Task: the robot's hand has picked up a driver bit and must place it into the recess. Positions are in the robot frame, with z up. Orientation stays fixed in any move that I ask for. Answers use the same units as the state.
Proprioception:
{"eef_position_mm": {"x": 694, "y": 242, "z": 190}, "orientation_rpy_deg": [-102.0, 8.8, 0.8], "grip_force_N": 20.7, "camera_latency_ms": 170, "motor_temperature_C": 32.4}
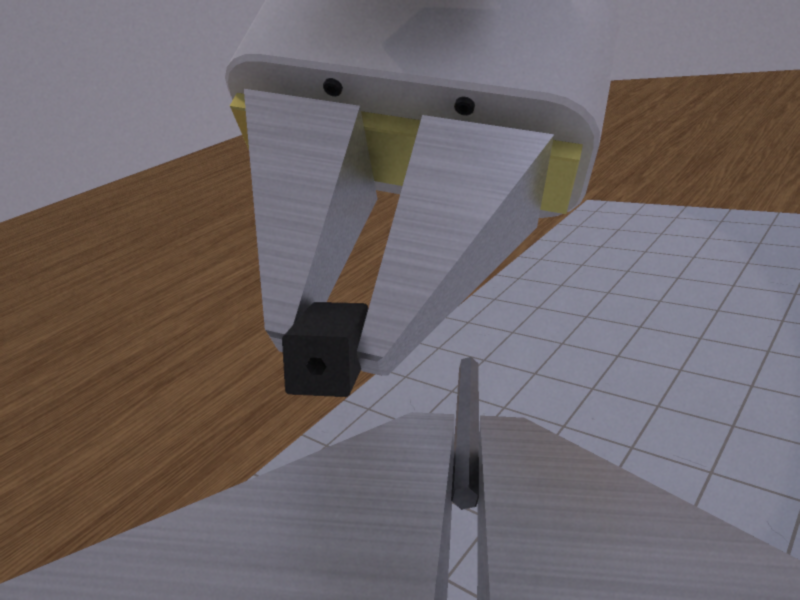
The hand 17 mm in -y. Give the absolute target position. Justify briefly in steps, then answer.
Now at {"x": 694, "y": 242, "z": 190}
Move by {"x": 0, "y": -17, "z": 0}
x: 694 + 0 = 694
y: 242 - 17 = 225
z: 190 + 0 = 190
Final answer: {"x": 694, "y": 225, "z": 190}
